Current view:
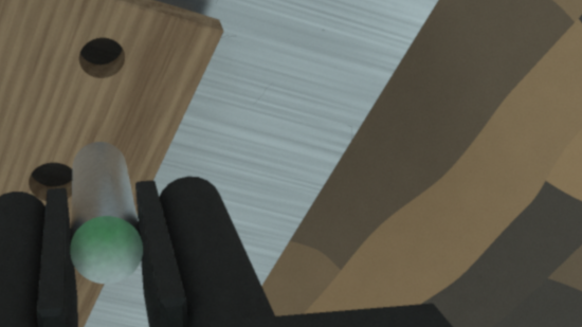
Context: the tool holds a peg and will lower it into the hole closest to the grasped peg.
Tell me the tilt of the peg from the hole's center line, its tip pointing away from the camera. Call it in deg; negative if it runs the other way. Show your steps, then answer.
Tip at x=99, y=167
30 mm back along its center line: x=105, y=242
If it were straight, that would be at x=110, y=311
The difference has a component of 59.4 px towards the camera
At about 5.99 px/mm, that's 59.4 / 5.99 = 9.9 mm
Its back end leans asin(9.9 / 30) = 19° that way, so its tip points away from the camera
Final answer: 19

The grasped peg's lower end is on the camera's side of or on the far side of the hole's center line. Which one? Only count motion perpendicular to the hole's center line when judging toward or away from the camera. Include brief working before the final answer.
Tip at x=99, y=167, hole at x=102, y=58
Gap along the axis ≈ 40.1 mm
Pushed straight in, it lands at x=90, y=48
Its miss has a component of 10.7 px towards the camera
Scale that way ≈ 4.39 px/mm
Offset = 10.7 / 4.39 = 2.4 mm
Final answer: camera's side

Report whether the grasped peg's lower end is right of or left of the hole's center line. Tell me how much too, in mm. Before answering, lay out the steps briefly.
Tip at x=99, y=167, hole at x=102, y=58
Gap along the axis ≈ 40.1 mm
Pushed straight in, it lands at x=90, y=48
Its miss has a component of 10.8 px left
Scale that way ≈ 4.97 px/mm
Offset = 10.8 / 4.97 = 2.2 mm
Final answer: left, 2.2 mm
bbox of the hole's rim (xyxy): [79, 37, 125, 78]
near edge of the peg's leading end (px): x=97, y=141
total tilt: 19°
